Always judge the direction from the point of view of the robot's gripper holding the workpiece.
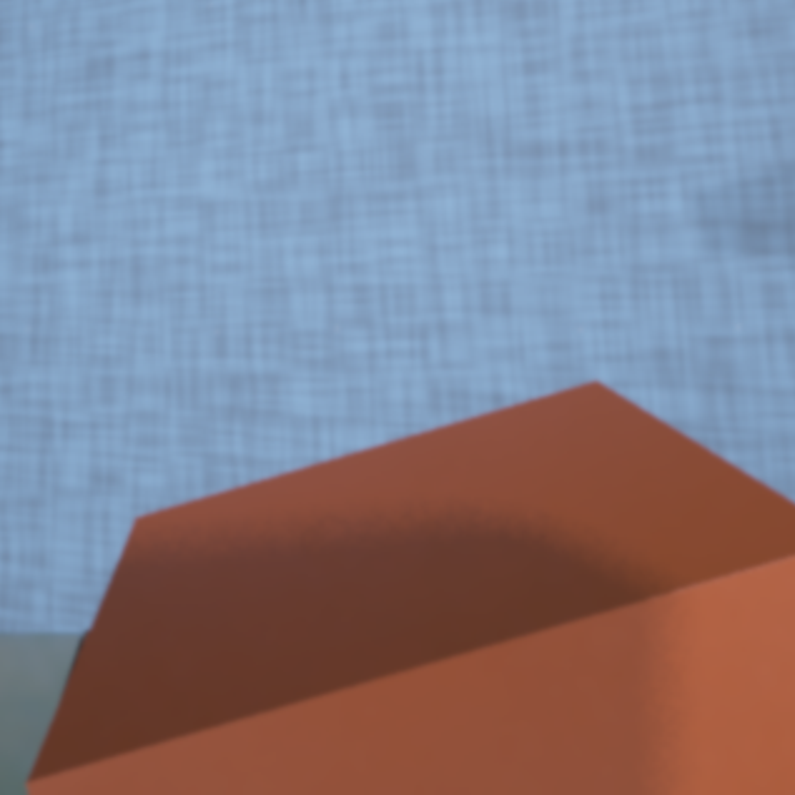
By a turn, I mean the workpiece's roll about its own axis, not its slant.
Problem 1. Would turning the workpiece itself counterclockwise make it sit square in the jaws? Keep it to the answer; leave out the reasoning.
No
